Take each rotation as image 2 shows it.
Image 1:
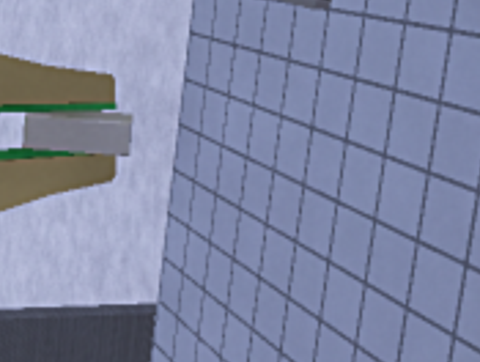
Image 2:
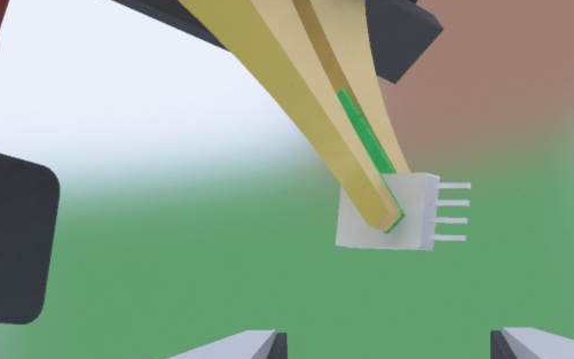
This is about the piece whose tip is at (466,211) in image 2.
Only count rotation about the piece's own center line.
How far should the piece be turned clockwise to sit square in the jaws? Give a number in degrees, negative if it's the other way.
4.8
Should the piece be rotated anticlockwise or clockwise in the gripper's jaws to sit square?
clockwise
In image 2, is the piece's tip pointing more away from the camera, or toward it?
toward
